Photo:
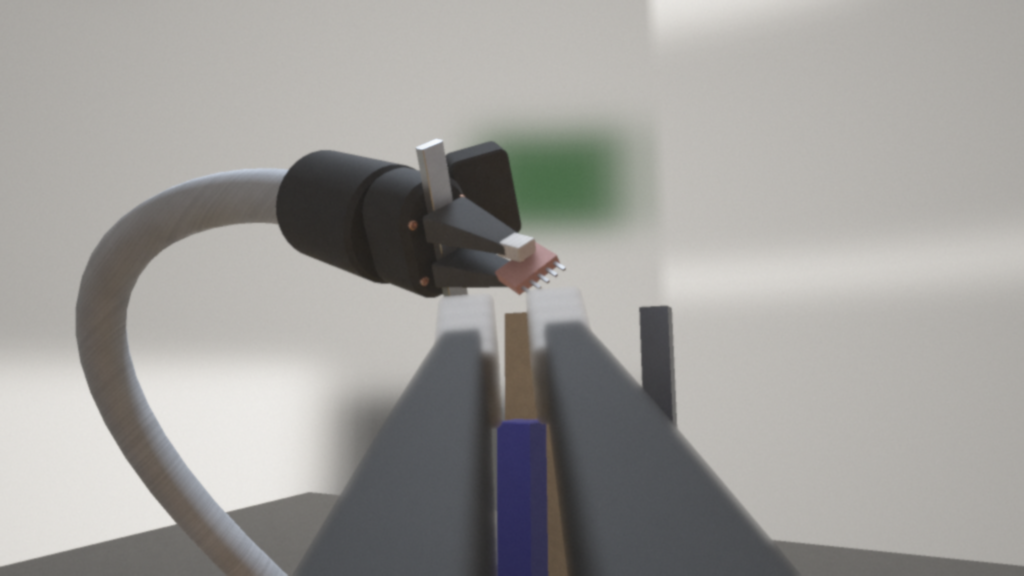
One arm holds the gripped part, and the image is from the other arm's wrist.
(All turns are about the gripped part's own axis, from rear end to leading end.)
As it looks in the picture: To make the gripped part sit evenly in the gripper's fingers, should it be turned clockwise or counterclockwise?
Clockwise
